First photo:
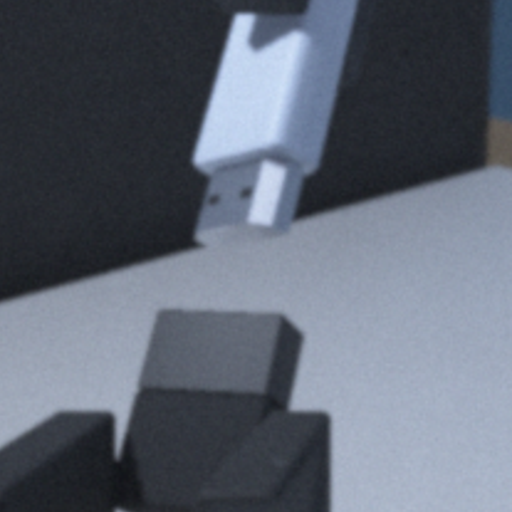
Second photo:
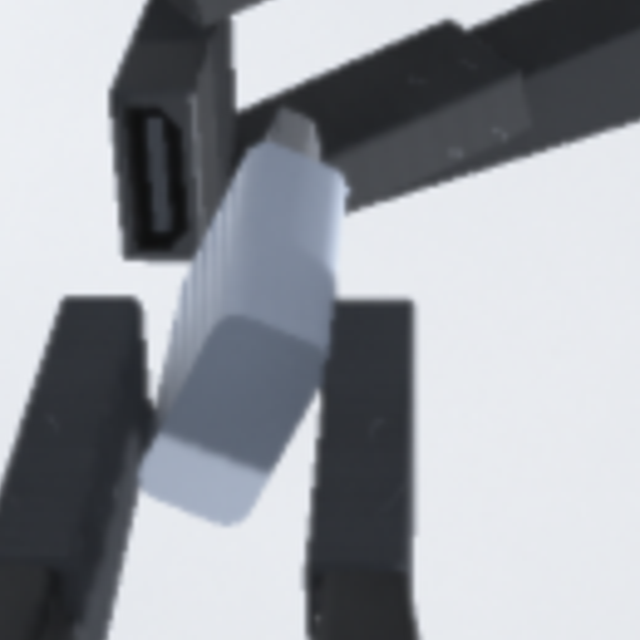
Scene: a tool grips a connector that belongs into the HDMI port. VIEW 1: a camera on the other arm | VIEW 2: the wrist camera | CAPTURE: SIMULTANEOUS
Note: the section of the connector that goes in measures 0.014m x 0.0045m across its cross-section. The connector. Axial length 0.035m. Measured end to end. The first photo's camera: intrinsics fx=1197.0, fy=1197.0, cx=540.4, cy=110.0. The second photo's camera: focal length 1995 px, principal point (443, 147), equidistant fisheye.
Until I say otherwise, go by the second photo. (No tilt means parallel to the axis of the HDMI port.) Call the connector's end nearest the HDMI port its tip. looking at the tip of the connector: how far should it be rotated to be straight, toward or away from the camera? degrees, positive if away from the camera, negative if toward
-2.6°

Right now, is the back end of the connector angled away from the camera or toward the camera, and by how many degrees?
Toward the camera, 2.6 degrees

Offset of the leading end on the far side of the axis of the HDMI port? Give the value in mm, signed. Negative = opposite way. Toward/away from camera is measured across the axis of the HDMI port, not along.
-6.4

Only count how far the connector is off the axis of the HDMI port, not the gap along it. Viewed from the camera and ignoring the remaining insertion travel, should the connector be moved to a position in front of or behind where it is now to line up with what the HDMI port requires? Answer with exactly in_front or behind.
behind

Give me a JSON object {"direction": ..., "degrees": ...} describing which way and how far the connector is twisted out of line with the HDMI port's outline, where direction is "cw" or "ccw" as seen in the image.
{"direction": "cw", "degrees": 26.5}

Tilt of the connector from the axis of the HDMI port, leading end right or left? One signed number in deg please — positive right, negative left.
-1.3

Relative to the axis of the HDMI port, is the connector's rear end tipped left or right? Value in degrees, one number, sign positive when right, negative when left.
+1.3

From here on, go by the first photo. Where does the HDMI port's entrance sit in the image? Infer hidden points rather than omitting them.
(232, 320)

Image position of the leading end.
(235, 236)

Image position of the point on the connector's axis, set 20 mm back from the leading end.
(274, 90)

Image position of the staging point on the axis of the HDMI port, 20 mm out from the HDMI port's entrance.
(266, 178)

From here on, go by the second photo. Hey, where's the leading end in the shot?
(271, 185)

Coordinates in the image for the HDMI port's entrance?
(157, 180)

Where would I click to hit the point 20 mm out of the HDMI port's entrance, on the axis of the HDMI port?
(116, 303)

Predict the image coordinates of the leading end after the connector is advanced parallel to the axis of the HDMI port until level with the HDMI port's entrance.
(280, 147)

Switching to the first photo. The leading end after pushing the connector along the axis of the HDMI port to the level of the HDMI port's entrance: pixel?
(222, 289)

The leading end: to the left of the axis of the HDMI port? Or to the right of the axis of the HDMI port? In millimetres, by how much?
Left, 2.1 mm

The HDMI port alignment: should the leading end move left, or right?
Right

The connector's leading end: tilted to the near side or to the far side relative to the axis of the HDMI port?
Far side

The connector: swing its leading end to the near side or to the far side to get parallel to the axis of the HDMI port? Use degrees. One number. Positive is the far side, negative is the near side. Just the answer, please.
-2.7

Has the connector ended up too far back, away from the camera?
No

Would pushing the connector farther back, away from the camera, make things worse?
No
